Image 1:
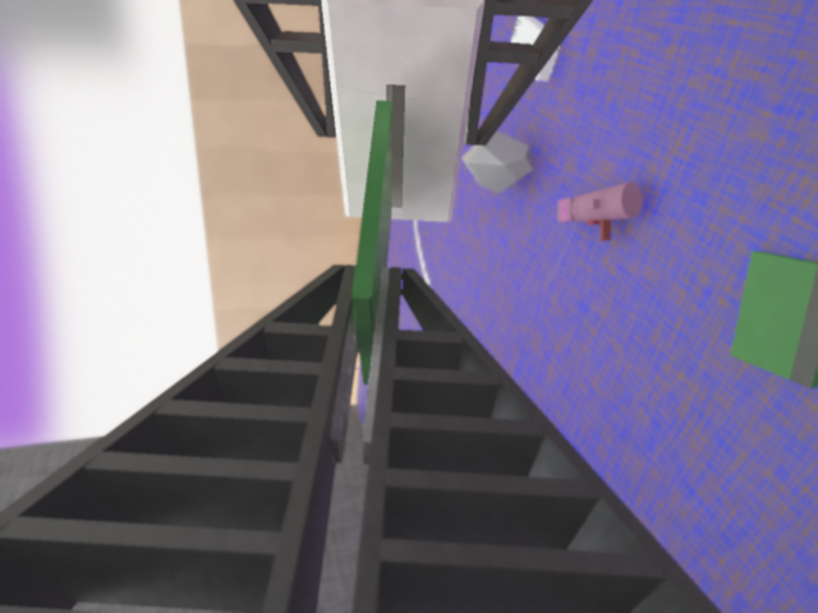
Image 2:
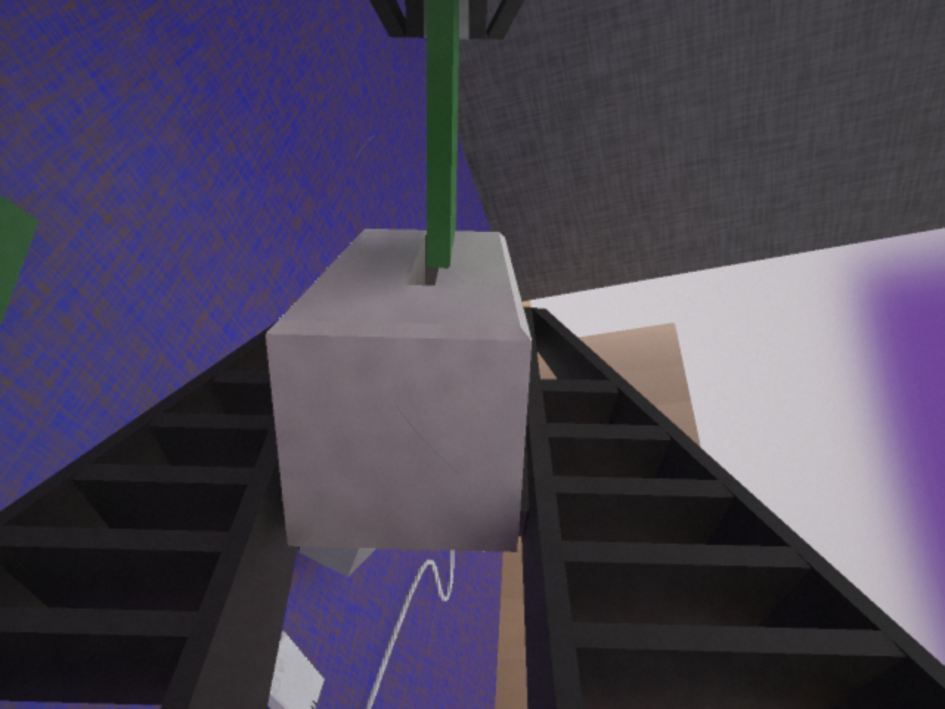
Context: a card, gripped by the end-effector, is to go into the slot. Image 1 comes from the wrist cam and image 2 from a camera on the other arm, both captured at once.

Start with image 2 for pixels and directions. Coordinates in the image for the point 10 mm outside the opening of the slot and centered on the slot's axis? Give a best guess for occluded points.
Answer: (429, 158)
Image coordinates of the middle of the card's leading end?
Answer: (444, 242)
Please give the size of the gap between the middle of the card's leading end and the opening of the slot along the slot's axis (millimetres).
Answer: 1
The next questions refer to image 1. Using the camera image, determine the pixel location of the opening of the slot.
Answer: (395, 154)
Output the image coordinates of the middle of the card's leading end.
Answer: (384, 165)
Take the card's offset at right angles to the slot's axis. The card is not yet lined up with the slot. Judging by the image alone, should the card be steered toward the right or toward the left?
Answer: Toward the right
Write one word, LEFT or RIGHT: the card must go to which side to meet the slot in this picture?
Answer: RIGHT
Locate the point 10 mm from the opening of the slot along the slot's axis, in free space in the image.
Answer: (390, 202)
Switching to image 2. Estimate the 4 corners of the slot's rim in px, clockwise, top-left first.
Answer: (425, 234), (446, 235), (435, 285), (405, 285)
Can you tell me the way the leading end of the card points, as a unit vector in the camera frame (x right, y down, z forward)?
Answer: [-0.02, 0.93, 0.37]
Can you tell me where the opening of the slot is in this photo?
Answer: (429, 255)
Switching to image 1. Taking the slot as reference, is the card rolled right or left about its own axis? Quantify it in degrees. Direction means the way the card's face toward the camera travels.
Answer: 0°
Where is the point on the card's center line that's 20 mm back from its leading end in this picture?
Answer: (374, 269)
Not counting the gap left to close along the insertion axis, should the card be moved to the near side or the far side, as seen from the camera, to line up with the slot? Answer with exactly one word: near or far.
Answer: near
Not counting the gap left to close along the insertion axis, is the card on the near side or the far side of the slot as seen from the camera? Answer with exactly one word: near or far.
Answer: far
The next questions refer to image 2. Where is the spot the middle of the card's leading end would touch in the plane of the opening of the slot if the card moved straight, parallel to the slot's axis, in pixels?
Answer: (443, 253)
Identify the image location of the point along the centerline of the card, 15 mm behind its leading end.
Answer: (445, 93)
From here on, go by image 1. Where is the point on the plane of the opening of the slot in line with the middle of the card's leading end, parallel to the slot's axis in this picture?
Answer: (385, 159)
